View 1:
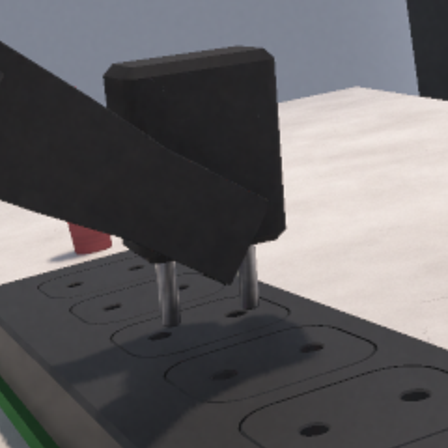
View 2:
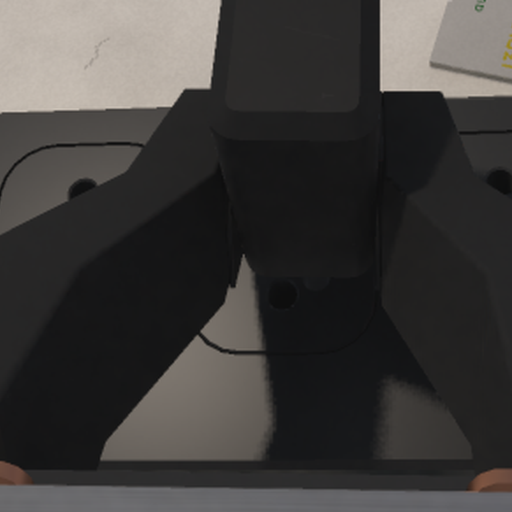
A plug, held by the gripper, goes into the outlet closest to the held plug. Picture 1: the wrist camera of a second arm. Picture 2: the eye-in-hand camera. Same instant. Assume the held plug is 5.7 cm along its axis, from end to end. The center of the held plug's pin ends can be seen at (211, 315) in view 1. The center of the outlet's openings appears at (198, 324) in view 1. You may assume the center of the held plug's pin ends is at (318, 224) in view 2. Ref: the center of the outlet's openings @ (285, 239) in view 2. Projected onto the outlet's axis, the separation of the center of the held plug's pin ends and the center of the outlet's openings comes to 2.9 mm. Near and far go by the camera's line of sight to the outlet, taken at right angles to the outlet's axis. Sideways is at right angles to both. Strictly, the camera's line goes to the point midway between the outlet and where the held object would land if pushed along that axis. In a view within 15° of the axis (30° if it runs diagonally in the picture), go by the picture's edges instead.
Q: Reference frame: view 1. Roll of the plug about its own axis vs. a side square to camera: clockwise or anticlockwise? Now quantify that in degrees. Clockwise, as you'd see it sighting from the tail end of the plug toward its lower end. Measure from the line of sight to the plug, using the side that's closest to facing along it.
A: Anticlockwise, 22°
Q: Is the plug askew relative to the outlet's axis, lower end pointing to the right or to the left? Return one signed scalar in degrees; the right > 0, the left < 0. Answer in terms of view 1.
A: -5
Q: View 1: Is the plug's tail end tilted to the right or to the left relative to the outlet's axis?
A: Right
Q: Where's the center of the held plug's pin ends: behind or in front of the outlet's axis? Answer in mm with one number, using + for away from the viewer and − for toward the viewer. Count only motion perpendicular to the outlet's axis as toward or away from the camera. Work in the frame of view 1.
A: -5.2
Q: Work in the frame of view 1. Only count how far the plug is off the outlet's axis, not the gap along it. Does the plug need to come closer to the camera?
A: No.
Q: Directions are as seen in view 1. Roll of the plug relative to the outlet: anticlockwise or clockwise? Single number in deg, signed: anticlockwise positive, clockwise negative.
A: 0
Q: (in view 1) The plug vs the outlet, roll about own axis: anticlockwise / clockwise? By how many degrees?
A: 0°
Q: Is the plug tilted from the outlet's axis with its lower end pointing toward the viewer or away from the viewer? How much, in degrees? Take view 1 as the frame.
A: Away, 3°
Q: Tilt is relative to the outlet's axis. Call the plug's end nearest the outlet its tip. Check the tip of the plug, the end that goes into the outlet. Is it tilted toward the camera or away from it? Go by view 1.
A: Away from it
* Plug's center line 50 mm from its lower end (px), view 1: (190, 89)
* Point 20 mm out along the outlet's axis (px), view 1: (181, 240)
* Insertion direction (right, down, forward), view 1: [0.20, 0.95, 0.23]
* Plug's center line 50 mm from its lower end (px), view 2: (302, 38)
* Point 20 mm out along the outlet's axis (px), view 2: (263, 190)
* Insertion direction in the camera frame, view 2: [0.09, 0.47, 0.88]
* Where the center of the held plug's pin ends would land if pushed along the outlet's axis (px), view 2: (320, 231)
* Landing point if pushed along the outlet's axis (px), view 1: (213, 328)
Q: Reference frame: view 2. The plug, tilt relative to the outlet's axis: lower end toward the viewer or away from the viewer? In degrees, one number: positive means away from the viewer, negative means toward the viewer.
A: -2
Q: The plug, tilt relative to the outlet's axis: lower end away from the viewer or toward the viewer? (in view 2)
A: Toward
